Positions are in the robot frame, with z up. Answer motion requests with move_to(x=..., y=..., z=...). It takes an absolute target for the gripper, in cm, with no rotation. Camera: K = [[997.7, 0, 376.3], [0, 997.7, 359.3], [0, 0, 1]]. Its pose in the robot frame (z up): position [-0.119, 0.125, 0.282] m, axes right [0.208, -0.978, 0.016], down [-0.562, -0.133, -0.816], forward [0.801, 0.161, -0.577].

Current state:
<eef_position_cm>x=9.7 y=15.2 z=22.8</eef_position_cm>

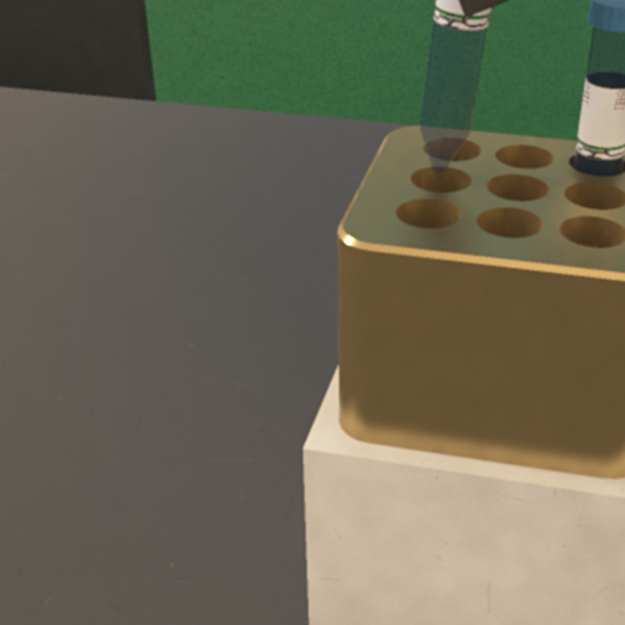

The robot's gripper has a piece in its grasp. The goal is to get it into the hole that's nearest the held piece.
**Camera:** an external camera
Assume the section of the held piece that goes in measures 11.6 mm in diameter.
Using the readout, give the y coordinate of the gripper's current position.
15.2
